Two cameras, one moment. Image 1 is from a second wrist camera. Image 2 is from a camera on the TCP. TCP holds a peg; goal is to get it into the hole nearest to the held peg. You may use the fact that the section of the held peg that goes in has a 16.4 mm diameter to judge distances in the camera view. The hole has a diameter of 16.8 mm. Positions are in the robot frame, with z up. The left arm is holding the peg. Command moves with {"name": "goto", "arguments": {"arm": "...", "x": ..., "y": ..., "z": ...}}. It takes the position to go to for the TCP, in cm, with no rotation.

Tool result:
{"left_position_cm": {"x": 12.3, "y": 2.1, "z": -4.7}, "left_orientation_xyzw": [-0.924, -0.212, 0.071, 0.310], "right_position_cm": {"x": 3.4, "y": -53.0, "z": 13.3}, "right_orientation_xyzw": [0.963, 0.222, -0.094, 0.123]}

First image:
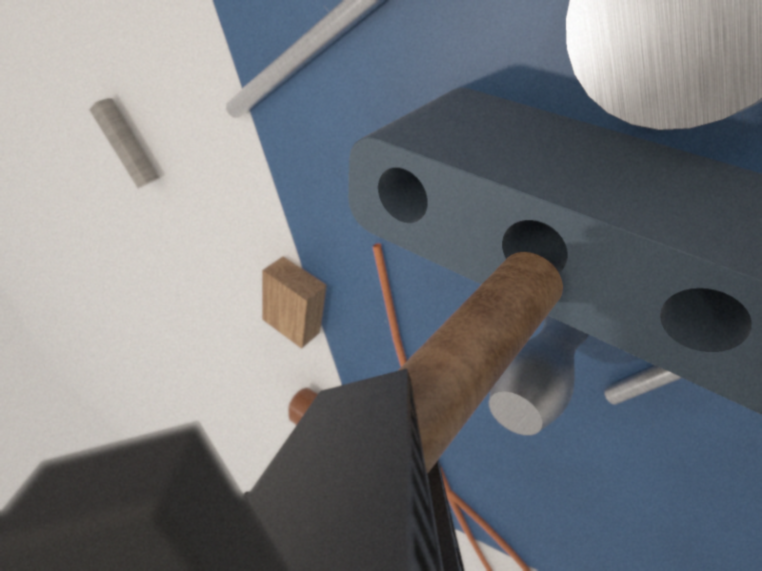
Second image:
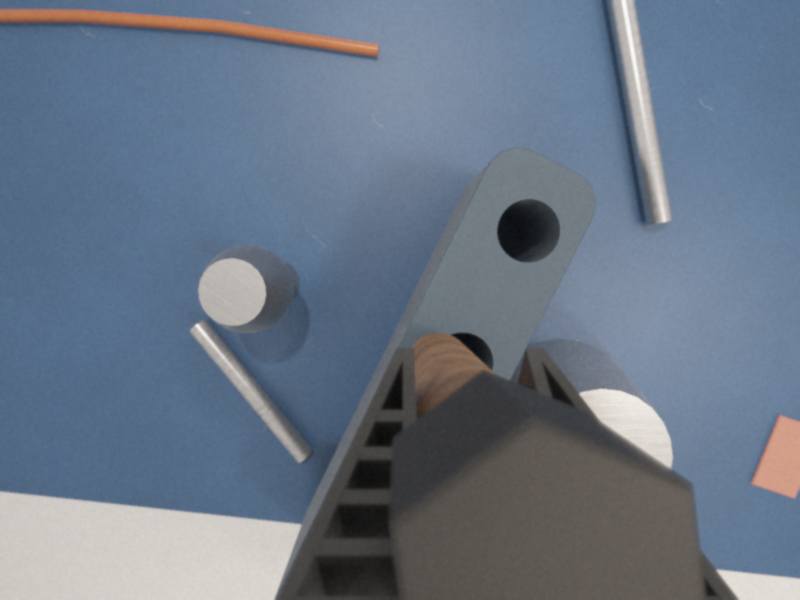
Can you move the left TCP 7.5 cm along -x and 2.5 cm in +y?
{"name": "goto", "arguments": {"arm": "left", "x": 4.8, "y": 4.6, "z": -4.7}}
